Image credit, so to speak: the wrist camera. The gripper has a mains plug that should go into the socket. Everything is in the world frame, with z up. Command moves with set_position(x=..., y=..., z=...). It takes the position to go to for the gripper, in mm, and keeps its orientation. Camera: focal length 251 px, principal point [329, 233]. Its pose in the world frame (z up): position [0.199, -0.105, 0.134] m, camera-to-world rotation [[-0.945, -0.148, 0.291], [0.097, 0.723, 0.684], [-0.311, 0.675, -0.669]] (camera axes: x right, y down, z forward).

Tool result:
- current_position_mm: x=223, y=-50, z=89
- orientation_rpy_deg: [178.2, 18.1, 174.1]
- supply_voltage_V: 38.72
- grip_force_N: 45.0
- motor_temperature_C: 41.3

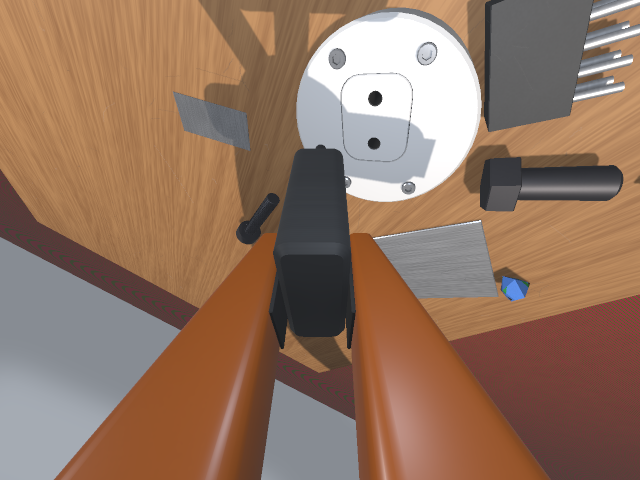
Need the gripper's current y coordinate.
-50 mm
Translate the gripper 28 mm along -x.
set_position(x=195, y=-50, z=89)
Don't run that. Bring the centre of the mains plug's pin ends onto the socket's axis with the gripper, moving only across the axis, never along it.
set_position(x=205, y=-61, z=89)
